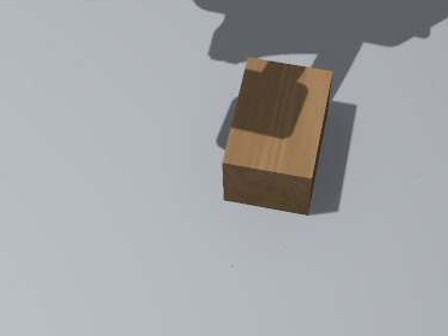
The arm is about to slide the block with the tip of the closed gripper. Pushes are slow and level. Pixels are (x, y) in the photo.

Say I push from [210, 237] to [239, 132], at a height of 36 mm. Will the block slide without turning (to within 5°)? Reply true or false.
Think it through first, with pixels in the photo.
In the photo, it goes mostly up.
The center of mass is at [277, 136]. Projected to the push's height, it's at [278, 121].
The push's line passes left of the center of mass.
Pushing up, left of the center of mass, turns it clockwise.
Answer: false
